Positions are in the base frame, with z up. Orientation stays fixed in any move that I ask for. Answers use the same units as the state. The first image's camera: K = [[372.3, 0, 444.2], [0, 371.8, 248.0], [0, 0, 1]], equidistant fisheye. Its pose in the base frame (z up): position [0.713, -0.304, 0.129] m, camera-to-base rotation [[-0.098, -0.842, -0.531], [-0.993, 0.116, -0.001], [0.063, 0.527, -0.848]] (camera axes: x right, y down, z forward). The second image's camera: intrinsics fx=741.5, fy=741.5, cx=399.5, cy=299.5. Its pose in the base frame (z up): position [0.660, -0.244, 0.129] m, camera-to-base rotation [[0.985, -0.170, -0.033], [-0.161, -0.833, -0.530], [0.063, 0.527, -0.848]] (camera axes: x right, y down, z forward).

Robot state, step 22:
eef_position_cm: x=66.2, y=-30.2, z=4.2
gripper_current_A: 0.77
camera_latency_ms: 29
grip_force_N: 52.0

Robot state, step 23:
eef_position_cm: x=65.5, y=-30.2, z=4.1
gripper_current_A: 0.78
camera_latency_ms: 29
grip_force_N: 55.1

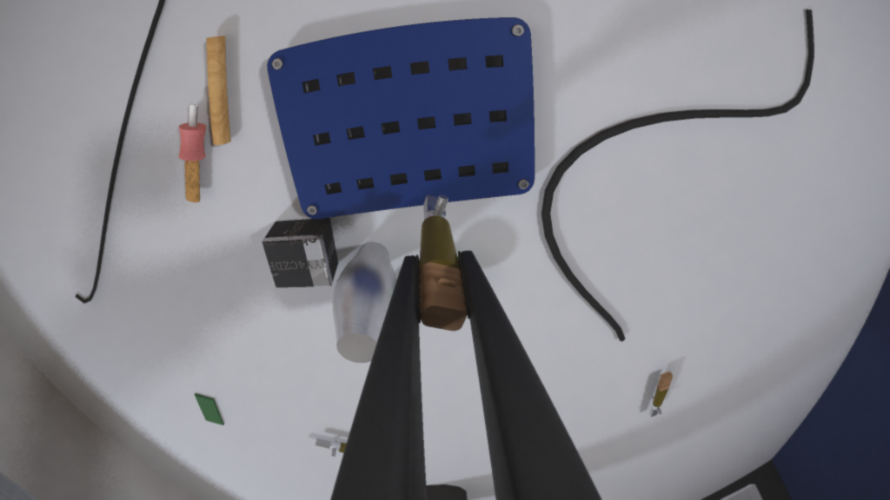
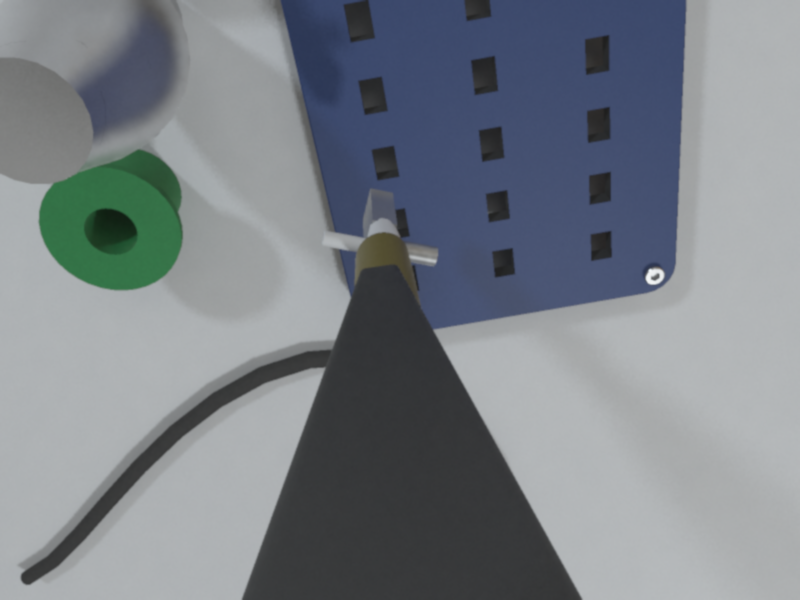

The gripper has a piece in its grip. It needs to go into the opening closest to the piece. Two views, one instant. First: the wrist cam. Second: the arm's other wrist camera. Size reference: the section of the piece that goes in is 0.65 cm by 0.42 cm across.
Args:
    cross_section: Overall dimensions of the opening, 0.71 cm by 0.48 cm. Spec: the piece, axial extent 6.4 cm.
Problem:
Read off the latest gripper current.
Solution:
0.78 A
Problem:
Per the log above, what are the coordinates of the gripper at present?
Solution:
x=65.5, y=-30.2, z=4.1
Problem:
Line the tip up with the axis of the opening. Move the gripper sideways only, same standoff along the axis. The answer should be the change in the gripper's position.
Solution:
x=0.2, y=-0.1, z=0.0
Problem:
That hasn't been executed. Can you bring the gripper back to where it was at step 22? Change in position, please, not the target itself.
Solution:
x=0.7, y=0.0, z=0.1
